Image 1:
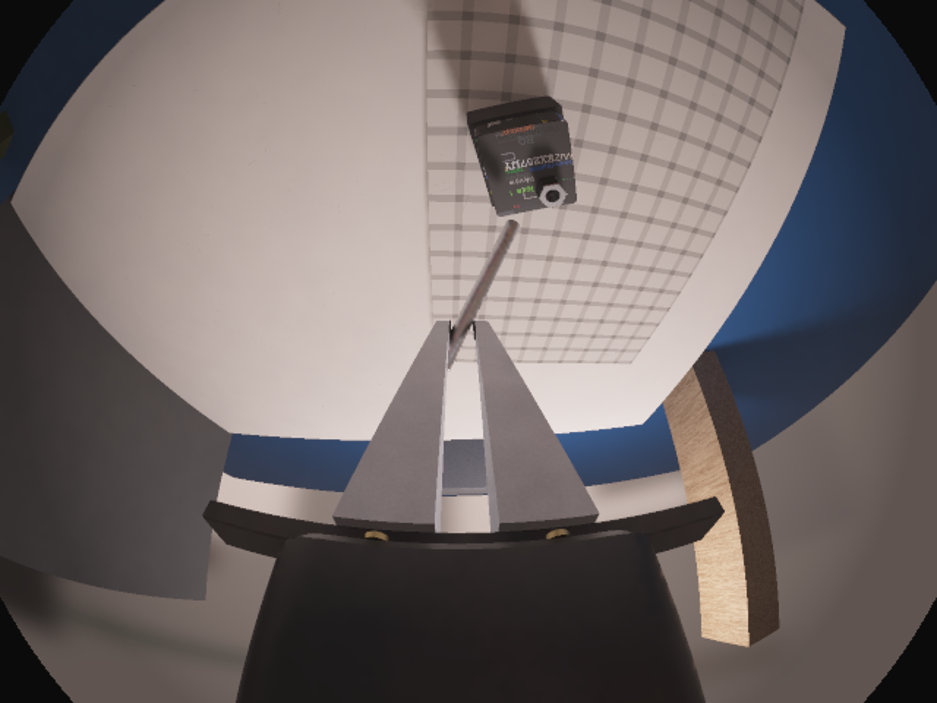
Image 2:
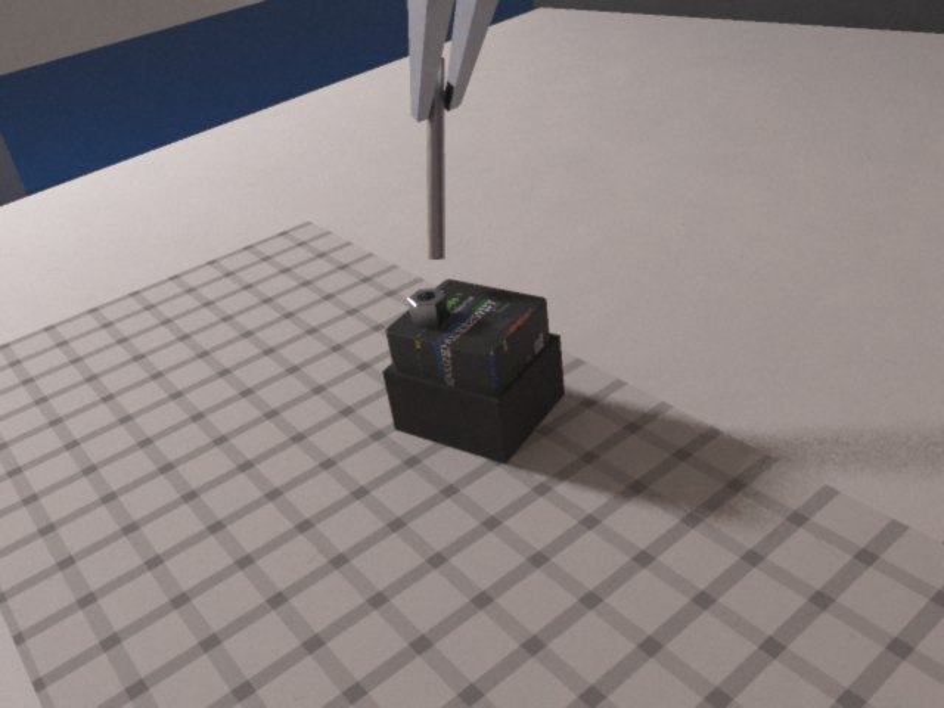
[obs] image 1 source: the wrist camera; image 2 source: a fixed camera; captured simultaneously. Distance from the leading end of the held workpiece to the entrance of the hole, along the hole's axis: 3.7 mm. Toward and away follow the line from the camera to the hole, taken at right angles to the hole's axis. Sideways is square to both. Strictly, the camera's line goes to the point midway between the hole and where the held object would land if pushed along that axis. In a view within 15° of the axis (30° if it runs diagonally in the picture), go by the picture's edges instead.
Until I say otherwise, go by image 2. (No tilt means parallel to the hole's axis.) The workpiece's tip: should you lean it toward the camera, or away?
away

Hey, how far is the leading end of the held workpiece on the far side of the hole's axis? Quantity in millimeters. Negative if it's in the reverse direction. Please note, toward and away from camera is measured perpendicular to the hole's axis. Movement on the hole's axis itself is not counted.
27.7

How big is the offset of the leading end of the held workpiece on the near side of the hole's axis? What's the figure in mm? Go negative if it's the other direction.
-27.7

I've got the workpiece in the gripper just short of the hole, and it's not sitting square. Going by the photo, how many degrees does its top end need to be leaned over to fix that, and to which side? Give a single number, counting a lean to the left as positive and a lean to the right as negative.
9°
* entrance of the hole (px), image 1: (552, 196)
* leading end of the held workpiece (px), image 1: (513, 224)
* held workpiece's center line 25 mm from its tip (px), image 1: (496, 256)
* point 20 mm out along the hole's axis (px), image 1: (560, 213)
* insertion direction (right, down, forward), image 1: [-0.01, -0.81, 0.58]
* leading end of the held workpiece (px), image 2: (436, 258)
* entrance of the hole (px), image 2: (426, 296)
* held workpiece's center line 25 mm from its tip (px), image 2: (436, 204)
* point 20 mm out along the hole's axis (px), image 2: (419, 255)
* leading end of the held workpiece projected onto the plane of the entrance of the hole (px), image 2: (437, 265)
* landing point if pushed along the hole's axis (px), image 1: (512, 221)

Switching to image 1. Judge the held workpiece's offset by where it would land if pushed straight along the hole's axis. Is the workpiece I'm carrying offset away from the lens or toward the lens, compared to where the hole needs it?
It's offset away from the lens.

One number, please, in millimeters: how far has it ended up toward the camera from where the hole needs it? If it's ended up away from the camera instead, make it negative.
-8.7 mm
